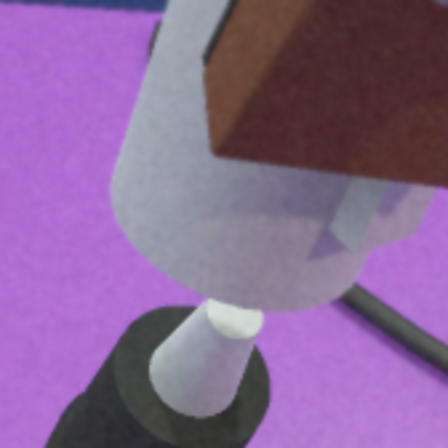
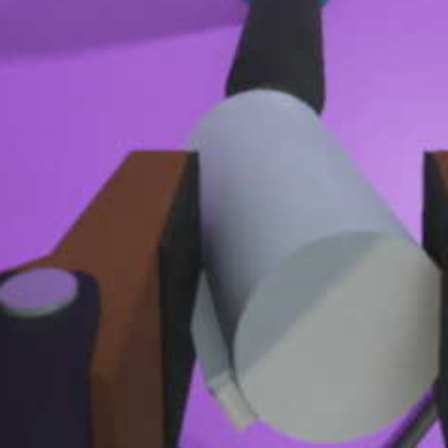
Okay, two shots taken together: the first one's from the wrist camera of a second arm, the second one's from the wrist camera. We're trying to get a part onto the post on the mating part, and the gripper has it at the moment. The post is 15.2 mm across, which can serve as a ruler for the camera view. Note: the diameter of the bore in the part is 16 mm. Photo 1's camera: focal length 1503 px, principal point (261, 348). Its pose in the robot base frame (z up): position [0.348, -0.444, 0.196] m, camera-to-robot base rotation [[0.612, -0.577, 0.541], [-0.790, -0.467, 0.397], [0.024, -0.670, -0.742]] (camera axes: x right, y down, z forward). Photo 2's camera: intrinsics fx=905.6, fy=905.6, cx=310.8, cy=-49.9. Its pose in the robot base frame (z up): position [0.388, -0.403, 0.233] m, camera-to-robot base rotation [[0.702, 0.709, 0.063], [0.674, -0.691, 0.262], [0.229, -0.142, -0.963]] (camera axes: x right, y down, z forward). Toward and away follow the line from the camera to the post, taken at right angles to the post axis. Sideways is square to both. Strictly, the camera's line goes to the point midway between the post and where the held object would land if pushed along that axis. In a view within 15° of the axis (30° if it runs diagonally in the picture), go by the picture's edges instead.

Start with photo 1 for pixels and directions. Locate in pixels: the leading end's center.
(237, 221)

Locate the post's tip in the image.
(234, 313)

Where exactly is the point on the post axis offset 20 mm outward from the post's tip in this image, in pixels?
(333, 163)

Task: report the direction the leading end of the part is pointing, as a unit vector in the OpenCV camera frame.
[-0.31, 0.69, 0.66]

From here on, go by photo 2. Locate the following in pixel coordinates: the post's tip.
(267, 157)

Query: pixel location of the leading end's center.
(256, 163)

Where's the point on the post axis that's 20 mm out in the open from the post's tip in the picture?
(258, 225)

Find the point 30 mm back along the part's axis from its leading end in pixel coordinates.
(324, 295)

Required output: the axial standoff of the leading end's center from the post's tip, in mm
13.0 mm

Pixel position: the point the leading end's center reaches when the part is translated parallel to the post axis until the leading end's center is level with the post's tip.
(262, 125)

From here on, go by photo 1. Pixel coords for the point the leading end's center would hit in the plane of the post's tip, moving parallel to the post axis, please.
(181, 314)

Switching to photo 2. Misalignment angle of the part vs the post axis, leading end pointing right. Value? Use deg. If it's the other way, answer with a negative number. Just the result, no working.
-15

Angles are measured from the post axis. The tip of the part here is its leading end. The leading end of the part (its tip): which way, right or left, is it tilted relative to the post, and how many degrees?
Left, 15°

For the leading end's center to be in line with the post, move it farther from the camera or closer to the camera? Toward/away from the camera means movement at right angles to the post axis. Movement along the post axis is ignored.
Farther

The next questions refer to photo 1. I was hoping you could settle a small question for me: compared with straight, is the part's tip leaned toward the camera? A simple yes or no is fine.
Yes

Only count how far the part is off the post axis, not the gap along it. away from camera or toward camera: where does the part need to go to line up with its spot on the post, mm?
away from camera, 2.8 mm

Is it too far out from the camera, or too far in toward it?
Too far in toward the camera, 2.8 mm.
